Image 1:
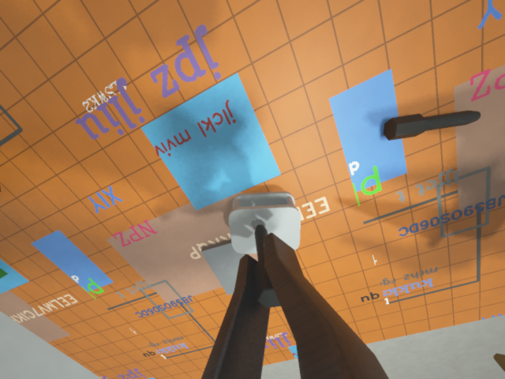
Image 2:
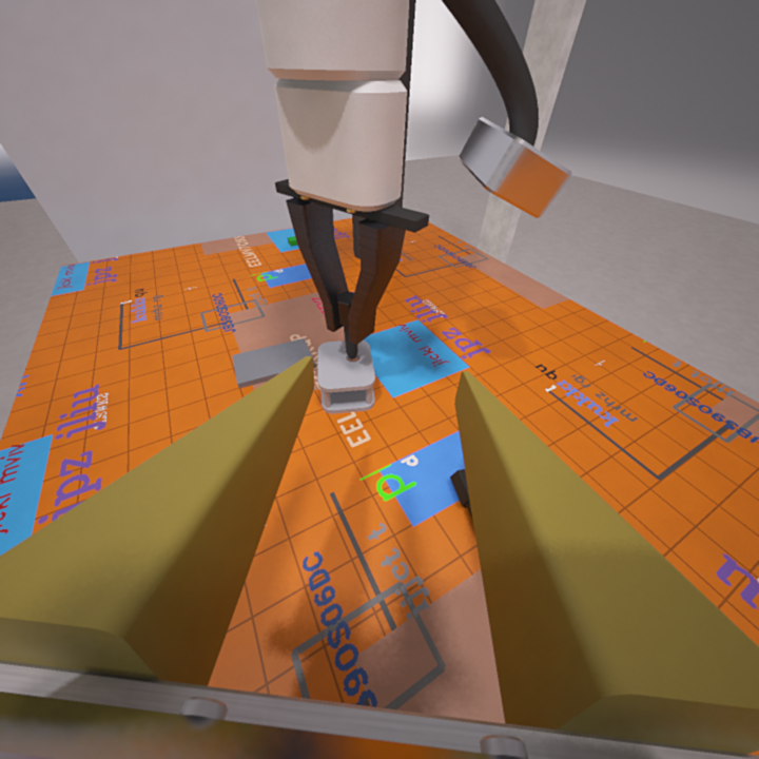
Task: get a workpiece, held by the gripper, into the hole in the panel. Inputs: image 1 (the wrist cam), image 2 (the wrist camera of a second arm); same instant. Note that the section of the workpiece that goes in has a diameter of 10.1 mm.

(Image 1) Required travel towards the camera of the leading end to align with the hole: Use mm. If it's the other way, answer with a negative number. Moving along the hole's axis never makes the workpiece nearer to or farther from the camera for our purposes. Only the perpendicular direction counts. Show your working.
Image 1: leading end at (260,228), hole at (258,225)
Image 2: leading end at (352,356), hole at (353,357)
Let g be the gap along the axis, d the offset away from image 1's camera, and s the offset to the right in image 1
s ≈ 1.7 mm
In image 1 it looks 2.0 mm out along the axis: 0.57 g + 0.82 d - 0.01 s = 2.0
In image 2 it looks 0.9 mm out along the axis: 0.76 g + 0.01 d - 0.65 s = 0.9
Solving: g = 2.6 mm, d = 0.6 mm
Final answer: 0.6

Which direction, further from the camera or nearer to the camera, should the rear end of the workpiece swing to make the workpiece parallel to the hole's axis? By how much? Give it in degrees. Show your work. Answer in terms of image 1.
Leading end at (260,228)
50 mm back along its center line: (270,283)
If it were straight, that would be at (260,282)
The difference has a component of 1.2 px further from the camera
At about 1.32 px/mm, that's 1.2 / 1.32 = 0.9 mm
Its rear end leans asin(0.9 / 50) = 1° that way, so its leading end points nearer to the camera
Final answer: Nearer, 1°

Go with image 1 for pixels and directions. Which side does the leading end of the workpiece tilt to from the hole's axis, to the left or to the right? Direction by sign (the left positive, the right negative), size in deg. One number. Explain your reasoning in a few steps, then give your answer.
Leading end at (260,228)
50 mm back along its center line: (270,283)
If it were straight, that would be at (260,282)
The difference has a component of 9.4 px to the right
At about 1.85 px/mm, that's 9.4 / 1.85 = 5.1 mm
Its rear end leans asin(5.1 / 50) = 6° that way, so its leading end points to the left
Final answer: 6
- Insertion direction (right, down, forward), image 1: [0.03, -0.40, 0.92]
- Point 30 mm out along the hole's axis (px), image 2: (351,327)
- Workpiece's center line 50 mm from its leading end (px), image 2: (348,307)
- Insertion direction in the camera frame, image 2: [-0.01, 0.72, 0.70]
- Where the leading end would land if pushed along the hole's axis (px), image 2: (352,358)
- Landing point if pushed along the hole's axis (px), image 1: (260,226)

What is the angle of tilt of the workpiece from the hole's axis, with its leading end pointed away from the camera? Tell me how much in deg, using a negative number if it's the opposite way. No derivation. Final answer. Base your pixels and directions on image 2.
6
